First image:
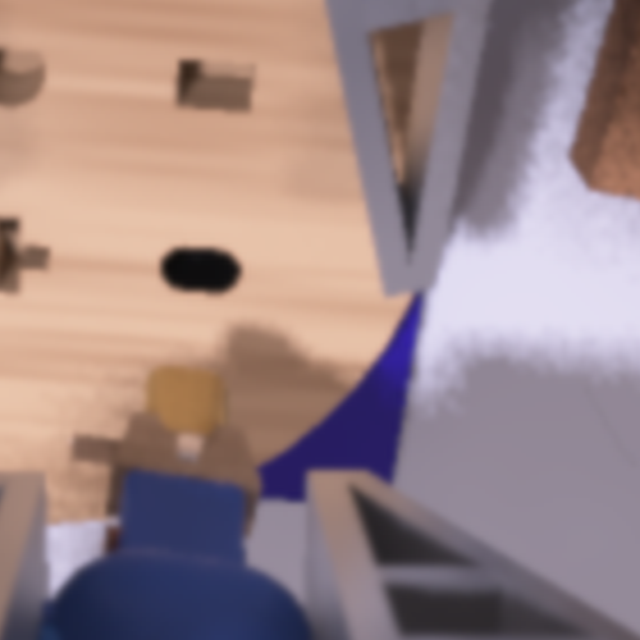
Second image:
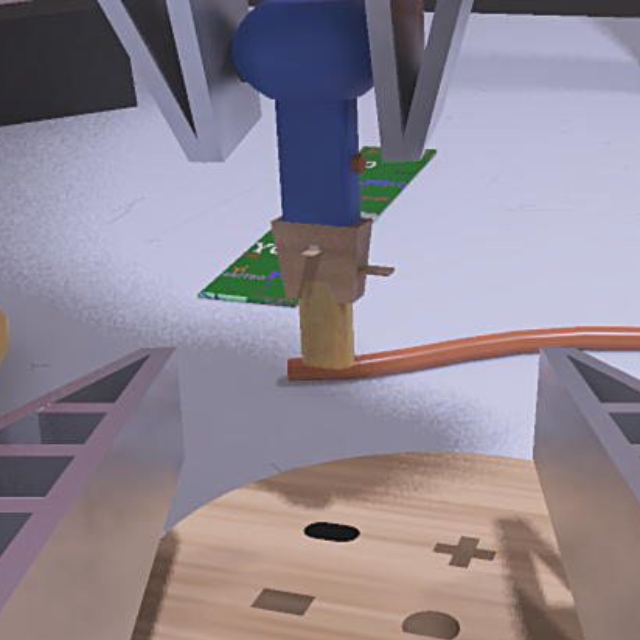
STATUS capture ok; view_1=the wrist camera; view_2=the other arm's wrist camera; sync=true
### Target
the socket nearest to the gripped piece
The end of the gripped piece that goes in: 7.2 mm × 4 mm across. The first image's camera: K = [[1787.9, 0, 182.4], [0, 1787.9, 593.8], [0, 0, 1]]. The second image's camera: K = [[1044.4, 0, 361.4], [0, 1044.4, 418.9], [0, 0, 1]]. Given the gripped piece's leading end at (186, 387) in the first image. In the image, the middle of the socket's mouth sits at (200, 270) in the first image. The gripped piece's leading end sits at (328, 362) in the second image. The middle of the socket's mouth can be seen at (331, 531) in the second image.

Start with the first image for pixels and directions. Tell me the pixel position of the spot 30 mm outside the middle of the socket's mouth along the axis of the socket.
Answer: (191, 428)

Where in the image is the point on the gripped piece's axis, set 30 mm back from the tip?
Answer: (179, 582)

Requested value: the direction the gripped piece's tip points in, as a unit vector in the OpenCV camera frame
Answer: [0.02, -0.57, 0.82]

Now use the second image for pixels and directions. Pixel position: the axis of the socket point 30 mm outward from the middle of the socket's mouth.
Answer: (327, 329)

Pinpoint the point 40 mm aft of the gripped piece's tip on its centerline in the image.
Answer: (312, 35)

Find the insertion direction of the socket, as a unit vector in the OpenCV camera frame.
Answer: [0.01, 0.92, 0.39]

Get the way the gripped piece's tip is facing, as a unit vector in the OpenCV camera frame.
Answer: [0.03, 0.91, 0.42]

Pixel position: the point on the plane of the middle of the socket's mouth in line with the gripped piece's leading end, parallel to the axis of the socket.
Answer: (332, 538)

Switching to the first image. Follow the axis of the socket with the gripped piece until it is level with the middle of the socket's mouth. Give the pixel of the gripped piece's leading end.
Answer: (194, 253)

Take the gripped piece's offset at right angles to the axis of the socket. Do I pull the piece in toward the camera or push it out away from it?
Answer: Push it out away from the camera, 1.8 mm.

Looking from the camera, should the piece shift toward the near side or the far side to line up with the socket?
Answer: Far side

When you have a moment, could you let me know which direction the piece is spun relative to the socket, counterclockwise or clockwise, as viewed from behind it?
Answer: Clockwise

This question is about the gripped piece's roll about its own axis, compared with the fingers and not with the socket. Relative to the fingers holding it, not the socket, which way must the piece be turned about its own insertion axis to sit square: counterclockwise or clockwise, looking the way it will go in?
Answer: Counterclockwise

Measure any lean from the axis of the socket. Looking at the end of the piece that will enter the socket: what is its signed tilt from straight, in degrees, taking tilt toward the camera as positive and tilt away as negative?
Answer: -2°

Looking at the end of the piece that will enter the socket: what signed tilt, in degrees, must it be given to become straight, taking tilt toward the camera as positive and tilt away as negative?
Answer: 2°

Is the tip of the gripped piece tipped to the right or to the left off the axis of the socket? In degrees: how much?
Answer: left, 1 degree
